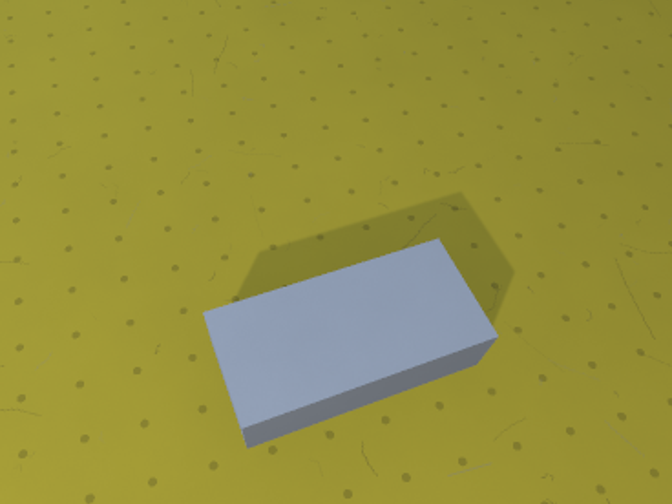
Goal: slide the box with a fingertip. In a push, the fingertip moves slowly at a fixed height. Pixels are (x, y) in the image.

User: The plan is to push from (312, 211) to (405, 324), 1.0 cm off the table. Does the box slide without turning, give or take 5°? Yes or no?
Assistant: No

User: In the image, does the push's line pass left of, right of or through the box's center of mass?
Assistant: Right of it

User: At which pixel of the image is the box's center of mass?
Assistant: (346, 339)

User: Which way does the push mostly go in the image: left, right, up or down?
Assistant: down
